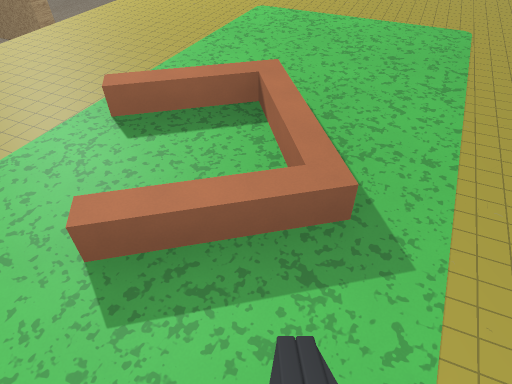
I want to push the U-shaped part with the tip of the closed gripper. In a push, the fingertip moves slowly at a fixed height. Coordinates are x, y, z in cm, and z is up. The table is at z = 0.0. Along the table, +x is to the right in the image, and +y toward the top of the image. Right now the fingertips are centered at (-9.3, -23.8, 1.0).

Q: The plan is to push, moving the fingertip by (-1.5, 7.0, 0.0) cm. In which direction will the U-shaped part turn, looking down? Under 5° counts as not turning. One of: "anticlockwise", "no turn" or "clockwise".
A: no turn

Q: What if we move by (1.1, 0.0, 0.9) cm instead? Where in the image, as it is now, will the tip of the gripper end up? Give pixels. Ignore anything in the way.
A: (338, 331)
